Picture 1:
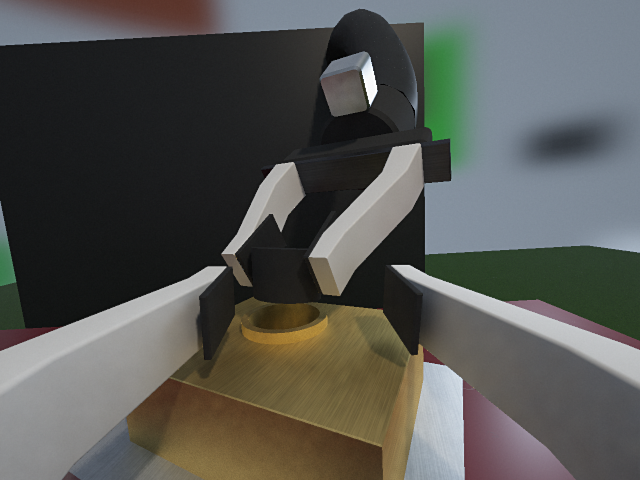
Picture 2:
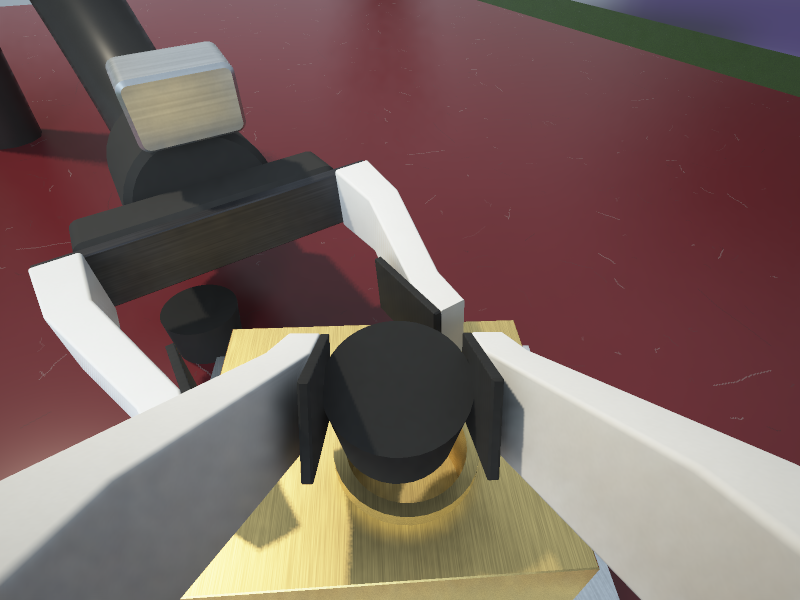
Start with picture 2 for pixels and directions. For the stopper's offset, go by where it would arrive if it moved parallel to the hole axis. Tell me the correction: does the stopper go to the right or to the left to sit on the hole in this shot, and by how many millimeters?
To the right, 2.7 millimeters

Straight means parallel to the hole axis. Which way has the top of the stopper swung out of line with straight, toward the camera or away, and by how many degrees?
Toward the camera, 9°

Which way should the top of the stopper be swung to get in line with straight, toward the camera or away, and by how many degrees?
Away from the camera, 9°
